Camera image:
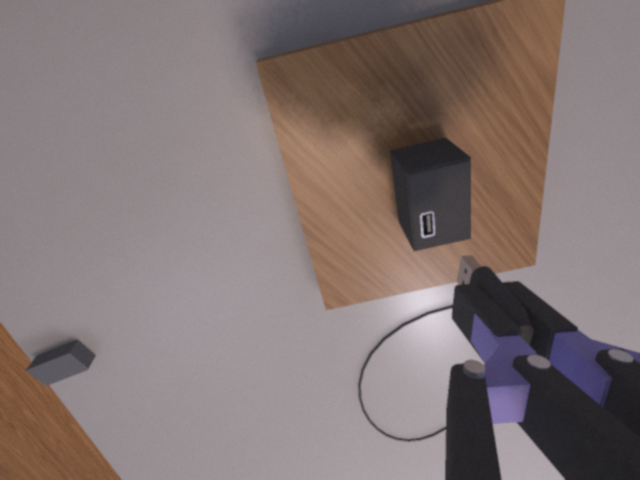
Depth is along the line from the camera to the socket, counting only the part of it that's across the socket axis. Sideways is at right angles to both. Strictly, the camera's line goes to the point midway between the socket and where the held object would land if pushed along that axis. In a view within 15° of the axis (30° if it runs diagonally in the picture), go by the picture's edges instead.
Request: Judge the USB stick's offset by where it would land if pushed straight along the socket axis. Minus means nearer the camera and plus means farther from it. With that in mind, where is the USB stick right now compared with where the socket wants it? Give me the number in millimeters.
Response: -5.9 mm

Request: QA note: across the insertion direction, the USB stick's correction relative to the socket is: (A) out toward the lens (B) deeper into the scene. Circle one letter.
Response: B

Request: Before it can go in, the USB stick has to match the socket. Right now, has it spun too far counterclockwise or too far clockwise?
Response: clockwise

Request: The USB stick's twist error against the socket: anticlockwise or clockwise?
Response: The twist error is clockwise.

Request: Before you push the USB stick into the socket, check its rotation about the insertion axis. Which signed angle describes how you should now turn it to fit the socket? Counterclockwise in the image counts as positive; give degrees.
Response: +11°
